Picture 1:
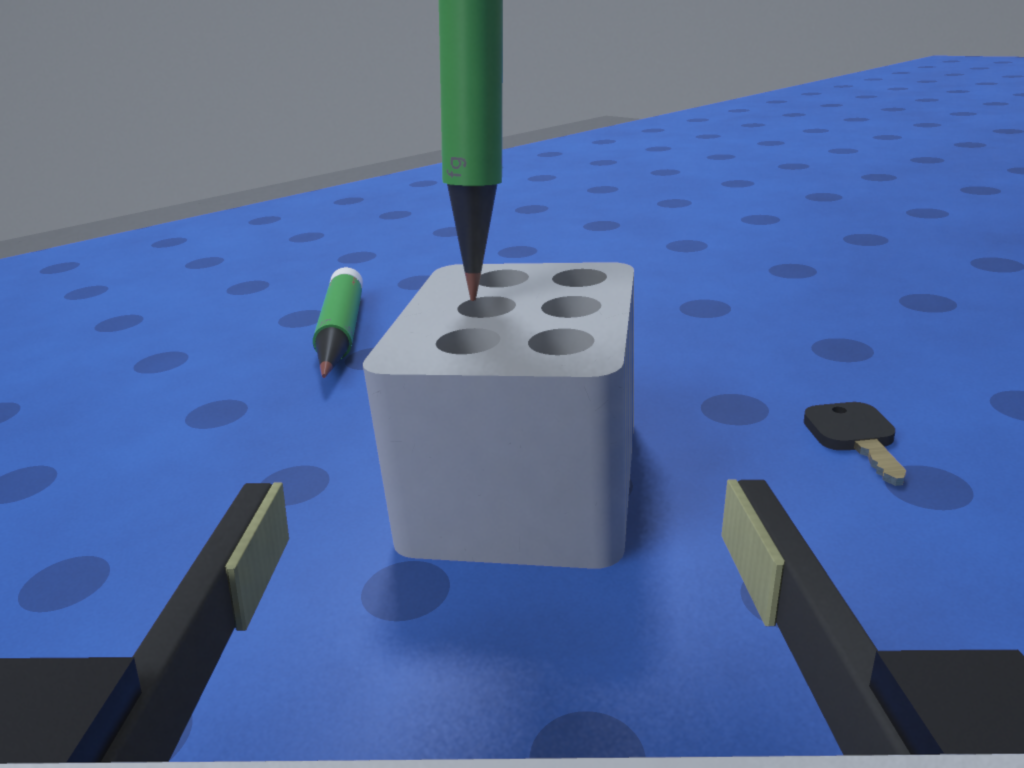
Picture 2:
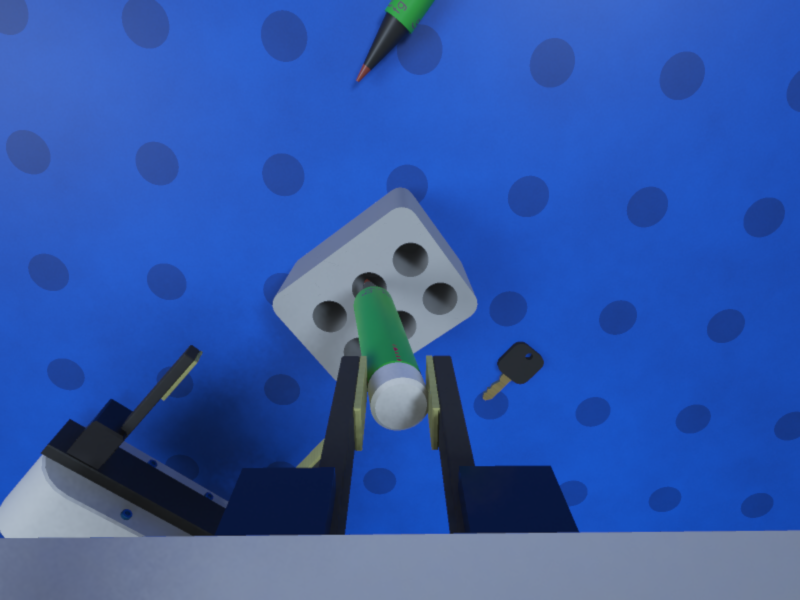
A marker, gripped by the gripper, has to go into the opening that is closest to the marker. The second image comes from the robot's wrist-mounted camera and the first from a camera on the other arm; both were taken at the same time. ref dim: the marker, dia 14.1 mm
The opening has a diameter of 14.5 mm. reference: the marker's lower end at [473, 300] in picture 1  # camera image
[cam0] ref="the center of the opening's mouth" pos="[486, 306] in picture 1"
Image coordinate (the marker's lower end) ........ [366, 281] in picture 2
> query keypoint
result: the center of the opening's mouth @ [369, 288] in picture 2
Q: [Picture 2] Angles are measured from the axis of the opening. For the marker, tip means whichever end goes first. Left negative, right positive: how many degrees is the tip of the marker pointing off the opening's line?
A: -7.3°
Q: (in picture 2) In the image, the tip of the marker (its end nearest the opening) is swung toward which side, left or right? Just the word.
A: left
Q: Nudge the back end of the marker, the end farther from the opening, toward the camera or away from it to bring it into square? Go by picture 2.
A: Away from it
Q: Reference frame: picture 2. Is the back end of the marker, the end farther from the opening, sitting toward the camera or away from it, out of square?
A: Toward the camera
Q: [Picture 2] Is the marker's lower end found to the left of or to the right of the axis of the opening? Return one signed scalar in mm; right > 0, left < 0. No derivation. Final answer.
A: -1.5
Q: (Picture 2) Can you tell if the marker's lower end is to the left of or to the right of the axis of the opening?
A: left
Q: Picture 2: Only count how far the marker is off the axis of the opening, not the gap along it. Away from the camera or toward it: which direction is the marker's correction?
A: Away from the camera.
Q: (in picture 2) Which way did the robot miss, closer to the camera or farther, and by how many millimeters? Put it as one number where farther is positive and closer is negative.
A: -3.7 mm
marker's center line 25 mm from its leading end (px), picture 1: [472, 196]
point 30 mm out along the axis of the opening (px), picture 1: [475, 183]
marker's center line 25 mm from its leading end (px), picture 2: [372, 301]
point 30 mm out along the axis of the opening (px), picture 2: [365, 317]
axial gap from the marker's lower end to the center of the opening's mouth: 1.1 mm
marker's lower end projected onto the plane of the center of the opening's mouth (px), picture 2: [367, 280]
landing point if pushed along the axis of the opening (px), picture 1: [473, 304]
